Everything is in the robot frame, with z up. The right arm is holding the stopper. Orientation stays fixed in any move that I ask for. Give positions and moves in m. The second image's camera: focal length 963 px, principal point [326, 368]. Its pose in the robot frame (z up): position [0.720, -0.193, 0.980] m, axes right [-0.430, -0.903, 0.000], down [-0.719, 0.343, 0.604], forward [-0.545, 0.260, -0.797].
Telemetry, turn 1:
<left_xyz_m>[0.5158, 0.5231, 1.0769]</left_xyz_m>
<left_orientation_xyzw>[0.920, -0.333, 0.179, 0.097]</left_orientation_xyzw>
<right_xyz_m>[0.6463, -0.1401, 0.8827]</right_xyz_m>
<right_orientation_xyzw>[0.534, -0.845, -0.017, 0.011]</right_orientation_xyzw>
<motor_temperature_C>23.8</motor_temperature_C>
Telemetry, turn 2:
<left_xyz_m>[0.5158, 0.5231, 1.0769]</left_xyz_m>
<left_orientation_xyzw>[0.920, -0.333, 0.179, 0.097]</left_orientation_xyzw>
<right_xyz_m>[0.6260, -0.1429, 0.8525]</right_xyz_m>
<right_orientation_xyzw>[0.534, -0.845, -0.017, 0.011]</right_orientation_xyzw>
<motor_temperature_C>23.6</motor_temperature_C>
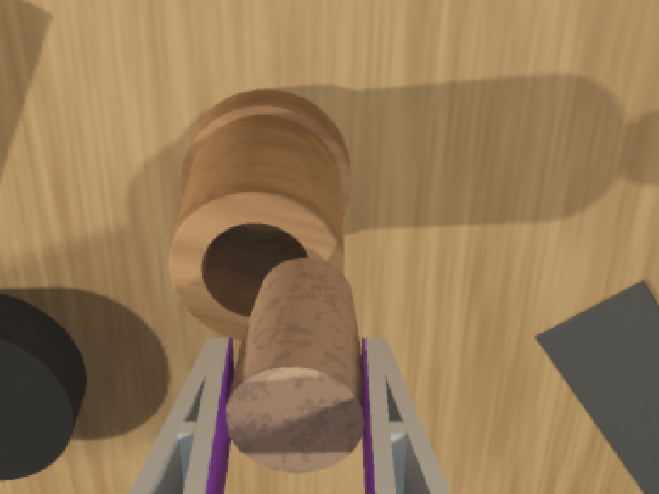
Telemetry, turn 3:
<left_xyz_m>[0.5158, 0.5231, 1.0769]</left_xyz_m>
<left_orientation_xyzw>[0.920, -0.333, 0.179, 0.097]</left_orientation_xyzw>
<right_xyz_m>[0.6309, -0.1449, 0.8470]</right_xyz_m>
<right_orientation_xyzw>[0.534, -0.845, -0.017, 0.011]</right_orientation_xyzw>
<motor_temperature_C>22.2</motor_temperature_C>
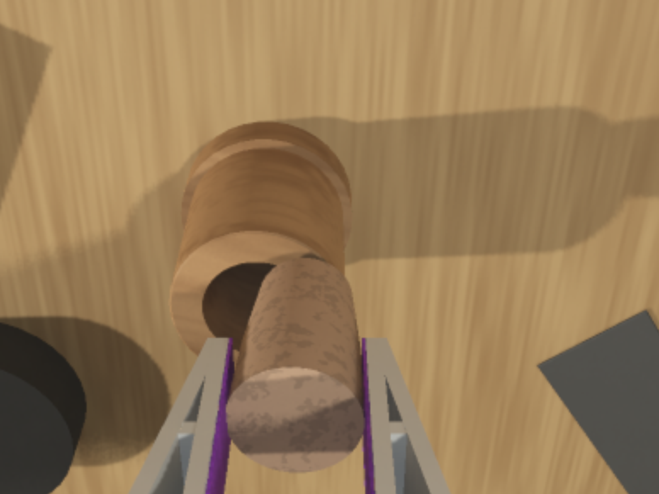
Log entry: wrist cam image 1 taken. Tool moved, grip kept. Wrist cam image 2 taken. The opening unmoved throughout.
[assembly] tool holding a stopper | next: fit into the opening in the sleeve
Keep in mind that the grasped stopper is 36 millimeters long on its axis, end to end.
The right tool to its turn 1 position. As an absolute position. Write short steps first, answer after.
Now at [0.6309, -0.1449, 0.8470]
Move by [0.0154, 0.0048, 0.0357]
x: 0.6309 + 0.0154 = 0.6463
y: -0.1449 + 0.0048 = -0.1401
z: 0.8470 + 0.0357 = 0.8827
Final answer: [0.6463, -0.1401, 0.8827]
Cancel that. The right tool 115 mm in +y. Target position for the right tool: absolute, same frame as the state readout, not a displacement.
[0.6309, -0.0299, 0.8470]
